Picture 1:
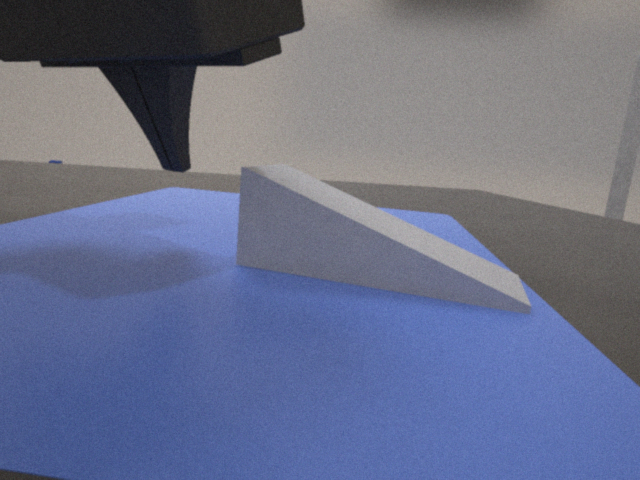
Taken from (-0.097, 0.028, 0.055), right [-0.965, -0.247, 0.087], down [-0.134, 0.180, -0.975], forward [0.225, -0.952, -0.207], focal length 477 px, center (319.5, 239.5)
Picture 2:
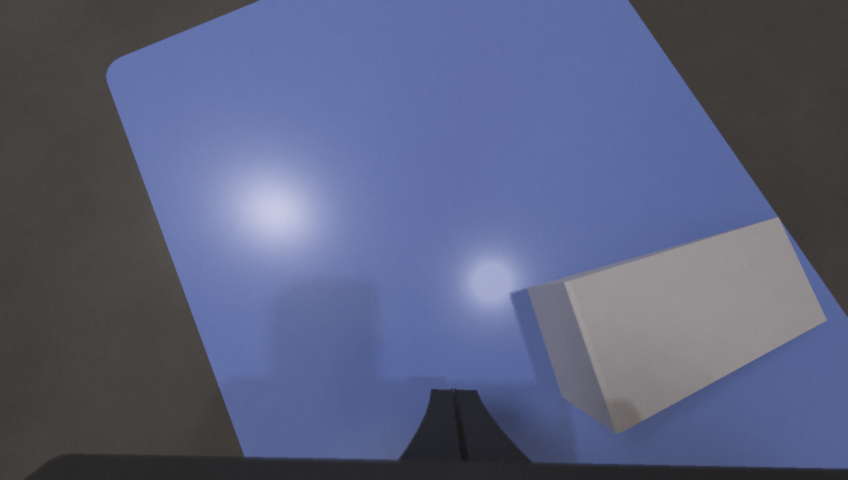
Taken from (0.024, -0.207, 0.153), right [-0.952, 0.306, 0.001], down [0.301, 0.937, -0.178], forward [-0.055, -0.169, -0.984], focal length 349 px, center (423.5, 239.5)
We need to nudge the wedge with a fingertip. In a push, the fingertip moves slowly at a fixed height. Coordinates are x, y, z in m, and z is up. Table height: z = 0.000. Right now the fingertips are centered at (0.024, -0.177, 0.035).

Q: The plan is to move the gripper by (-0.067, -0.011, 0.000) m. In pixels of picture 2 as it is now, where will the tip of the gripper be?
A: (633, 297)

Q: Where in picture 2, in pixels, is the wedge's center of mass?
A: (656, 315)

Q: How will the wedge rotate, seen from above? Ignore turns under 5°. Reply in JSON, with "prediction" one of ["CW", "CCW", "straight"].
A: {"prediction": "CW"}

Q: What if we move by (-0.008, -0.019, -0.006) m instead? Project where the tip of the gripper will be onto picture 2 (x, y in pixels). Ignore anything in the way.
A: (456, 326)

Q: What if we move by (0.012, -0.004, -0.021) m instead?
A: (415, 379)

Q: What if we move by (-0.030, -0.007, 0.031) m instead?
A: (572, 356)
